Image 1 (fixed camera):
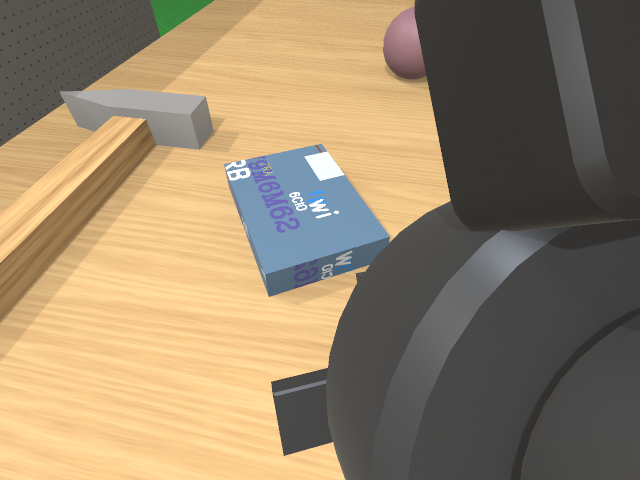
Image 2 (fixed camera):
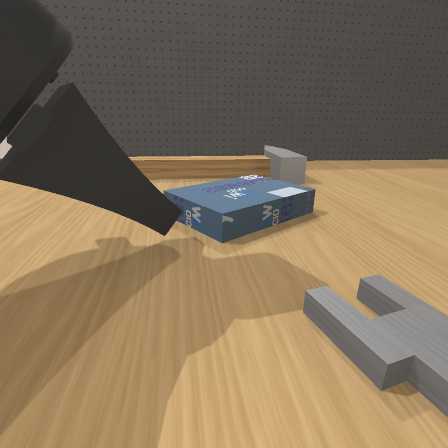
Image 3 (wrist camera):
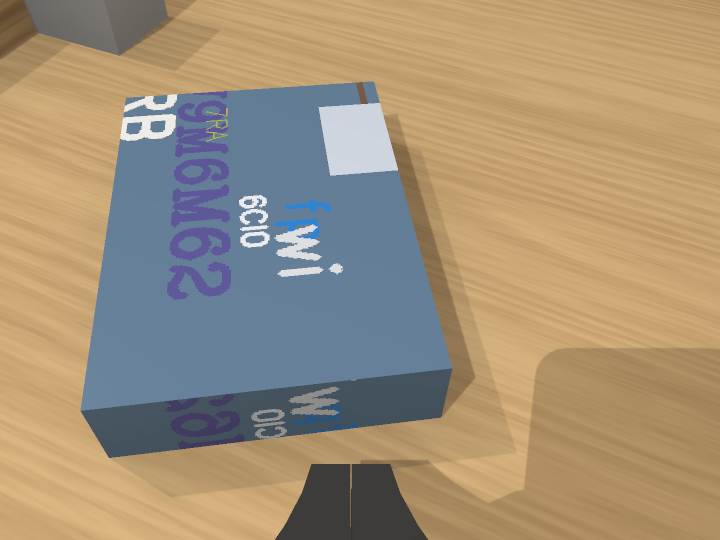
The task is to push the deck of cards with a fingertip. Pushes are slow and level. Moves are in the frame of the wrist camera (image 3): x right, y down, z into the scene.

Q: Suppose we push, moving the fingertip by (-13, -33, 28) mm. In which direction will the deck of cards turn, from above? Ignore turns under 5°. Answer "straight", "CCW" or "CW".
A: straight
